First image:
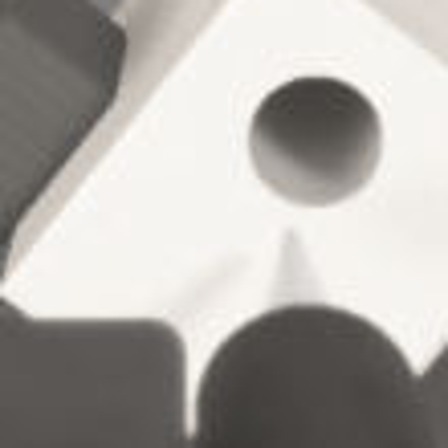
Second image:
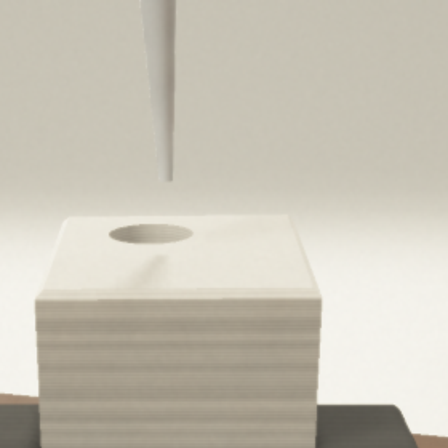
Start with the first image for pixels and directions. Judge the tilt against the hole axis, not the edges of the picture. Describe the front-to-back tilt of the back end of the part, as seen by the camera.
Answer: Leaning toward the camera
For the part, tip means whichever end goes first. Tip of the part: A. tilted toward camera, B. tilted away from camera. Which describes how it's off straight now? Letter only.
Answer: B
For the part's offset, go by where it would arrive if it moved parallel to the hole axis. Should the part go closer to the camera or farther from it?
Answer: Closer
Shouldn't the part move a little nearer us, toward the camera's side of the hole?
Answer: Yes
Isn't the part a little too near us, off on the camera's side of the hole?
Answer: No
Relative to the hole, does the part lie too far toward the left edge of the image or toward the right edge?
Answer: It lies too far toward the left edge.
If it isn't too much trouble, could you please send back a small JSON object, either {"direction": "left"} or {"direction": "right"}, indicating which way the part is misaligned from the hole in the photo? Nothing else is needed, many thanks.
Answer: {"direction": "left"}
